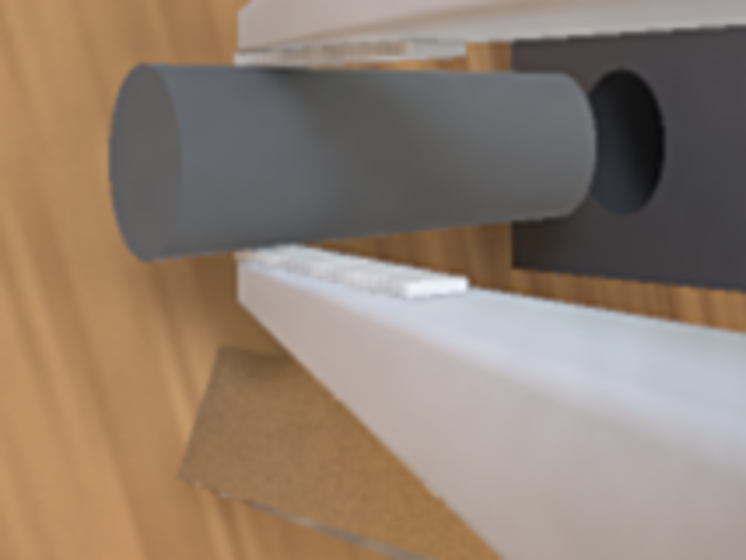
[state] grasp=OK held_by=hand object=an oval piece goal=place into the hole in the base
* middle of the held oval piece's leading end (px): x=557, y=144
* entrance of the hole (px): x=621, y=142
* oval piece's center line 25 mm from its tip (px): x=435, y=150
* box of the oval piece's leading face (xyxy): [521, 74, 595, 215]
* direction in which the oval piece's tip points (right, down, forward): [0.75, 0.00, 0.67]
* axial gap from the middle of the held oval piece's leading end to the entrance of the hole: 1.03 cm
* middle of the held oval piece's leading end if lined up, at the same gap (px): x=582, y=144
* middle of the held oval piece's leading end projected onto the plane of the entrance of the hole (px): x=596, y=142

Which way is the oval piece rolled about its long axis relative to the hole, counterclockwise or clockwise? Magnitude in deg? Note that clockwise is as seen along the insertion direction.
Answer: 0°

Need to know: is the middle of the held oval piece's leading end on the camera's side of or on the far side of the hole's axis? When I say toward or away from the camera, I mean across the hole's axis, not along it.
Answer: far side

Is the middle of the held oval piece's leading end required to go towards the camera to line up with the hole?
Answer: yes

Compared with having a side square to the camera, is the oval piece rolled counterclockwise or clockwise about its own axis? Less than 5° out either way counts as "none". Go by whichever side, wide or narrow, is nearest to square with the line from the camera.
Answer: none

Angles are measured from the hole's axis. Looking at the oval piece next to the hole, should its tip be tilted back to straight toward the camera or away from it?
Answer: Its tip should be tilted back away from the camera.

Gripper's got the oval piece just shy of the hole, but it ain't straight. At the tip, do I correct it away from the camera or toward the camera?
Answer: Away
